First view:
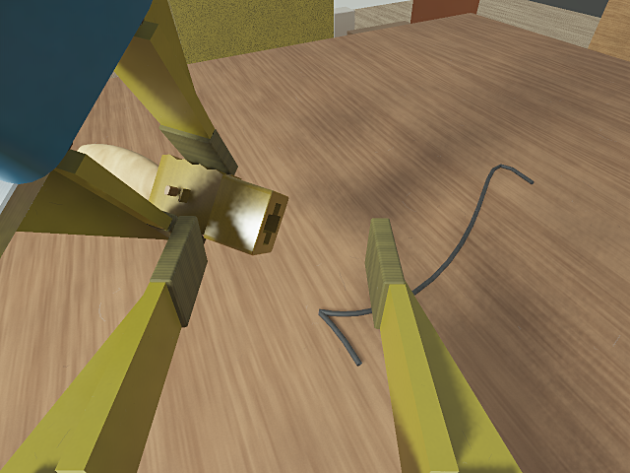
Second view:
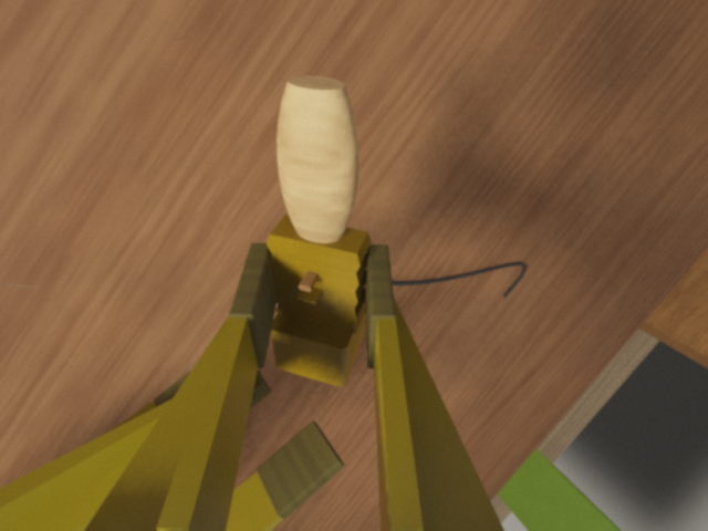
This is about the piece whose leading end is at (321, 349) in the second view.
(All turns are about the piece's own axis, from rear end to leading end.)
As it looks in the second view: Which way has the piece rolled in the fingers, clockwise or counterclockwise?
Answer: Clockwise
